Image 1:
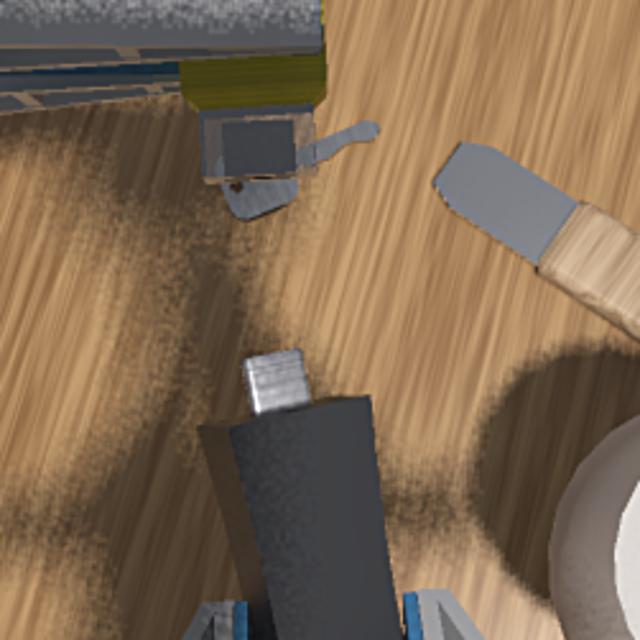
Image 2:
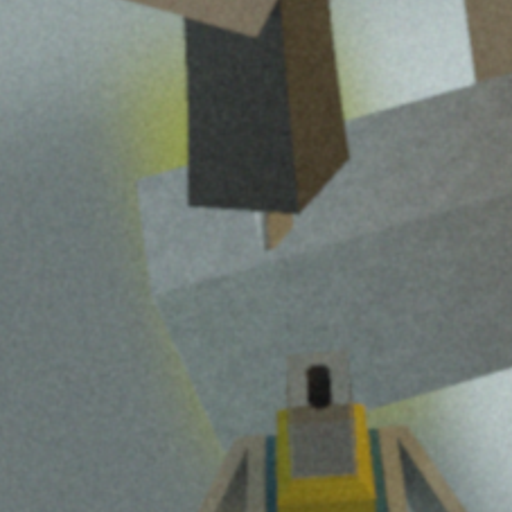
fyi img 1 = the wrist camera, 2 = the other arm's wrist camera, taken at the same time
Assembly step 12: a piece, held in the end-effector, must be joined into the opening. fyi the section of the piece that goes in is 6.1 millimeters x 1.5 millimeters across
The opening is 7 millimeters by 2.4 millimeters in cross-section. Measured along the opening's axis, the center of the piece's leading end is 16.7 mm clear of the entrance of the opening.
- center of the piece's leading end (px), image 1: [270, 353]
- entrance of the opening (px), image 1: [260, 178]
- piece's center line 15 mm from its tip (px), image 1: [301, 512]
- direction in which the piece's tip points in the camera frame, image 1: [-0.19, -0.98, 0.05]
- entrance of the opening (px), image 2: [319, 385]
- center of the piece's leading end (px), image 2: [276, 237]
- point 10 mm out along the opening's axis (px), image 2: [313, 298]
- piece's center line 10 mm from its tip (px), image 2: [268, 132]
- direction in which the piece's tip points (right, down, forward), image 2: [0.06, 0.96, 0.29]
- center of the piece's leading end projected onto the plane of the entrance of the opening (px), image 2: [287, 387]
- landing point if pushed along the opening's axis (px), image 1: [260, 175]
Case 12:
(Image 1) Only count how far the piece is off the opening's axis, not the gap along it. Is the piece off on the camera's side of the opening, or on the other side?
the camera's side
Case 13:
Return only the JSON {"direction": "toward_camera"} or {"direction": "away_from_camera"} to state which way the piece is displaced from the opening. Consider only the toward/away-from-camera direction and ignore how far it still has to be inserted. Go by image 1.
{"direction": "toward_camera"}
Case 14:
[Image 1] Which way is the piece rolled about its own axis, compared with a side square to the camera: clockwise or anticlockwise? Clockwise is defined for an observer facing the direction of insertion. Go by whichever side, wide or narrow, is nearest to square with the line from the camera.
clockwise
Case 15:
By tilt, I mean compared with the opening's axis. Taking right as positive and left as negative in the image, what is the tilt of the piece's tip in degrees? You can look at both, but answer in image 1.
-8°
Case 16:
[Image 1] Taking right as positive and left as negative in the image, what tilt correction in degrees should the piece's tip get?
8°
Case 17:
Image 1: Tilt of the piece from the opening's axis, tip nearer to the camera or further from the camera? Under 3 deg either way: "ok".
ok
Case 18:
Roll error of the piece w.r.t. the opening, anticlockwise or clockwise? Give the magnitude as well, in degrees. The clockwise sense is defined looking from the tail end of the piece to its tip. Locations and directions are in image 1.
21 deg clockwise
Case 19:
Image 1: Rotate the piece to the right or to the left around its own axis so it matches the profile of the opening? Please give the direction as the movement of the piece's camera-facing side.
left
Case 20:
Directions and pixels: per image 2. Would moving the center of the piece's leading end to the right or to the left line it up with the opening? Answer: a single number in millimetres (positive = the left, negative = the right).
-3
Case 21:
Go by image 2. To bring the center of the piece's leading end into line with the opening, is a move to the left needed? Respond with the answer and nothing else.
no
